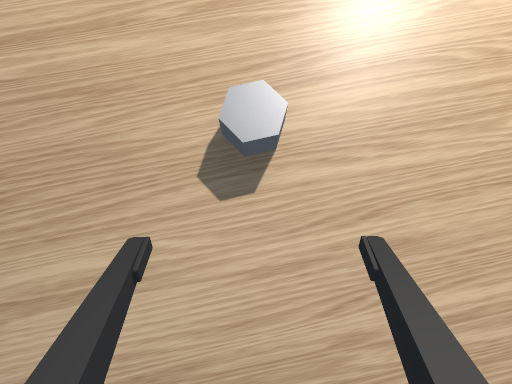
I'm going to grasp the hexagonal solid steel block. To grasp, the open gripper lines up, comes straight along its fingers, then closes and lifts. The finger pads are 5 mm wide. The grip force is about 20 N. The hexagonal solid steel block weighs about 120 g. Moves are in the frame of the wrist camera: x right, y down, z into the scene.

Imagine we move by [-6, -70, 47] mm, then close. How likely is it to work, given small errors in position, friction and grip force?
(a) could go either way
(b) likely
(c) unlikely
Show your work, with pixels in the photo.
Open fingertips: [171, 78] and [313, 77]
Their height above the table: 28 mm
Way in: clear.
Between the pads: nothing. They close 8 mm to the side of it.
Answer: c

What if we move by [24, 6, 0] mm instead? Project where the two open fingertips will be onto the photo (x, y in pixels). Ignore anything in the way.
[224, 259] and [431, 258]

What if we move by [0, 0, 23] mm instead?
[170, 232] and [340, 232]

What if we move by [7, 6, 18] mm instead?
[184, 250] and [362, 249]

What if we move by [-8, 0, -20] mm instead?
[98, 253] and [355, 252]

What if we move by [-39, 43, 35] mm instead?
[89, 327] and [244, 326]

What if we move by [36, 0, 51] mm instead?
[259, 225] and [398, 224]

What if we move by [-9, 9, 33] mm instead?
[155, 250] and [313, 250]
